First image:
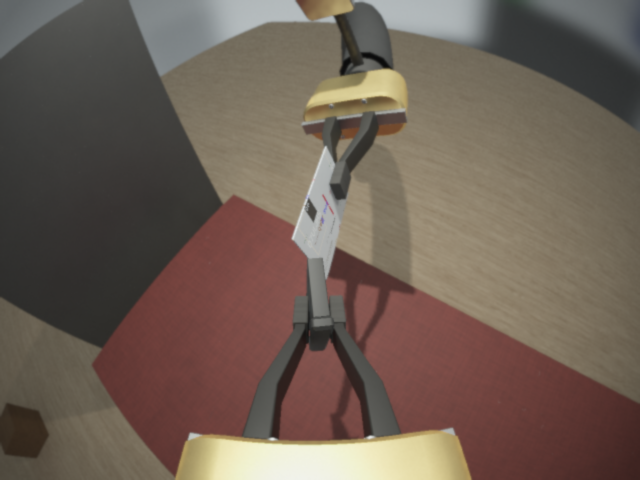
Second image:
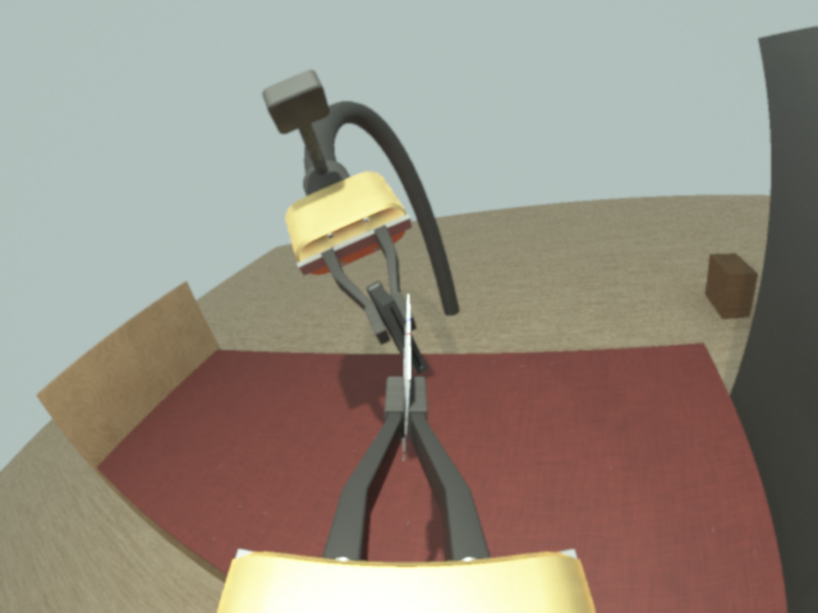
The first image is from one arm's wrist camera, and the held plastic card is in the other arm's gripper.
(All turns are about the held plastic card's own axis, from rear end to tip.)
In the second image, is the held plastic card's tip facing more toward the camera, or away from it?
away
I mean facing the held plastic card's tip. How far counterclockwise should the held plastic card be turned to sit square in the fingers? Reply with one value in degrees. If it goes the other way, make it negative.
-3
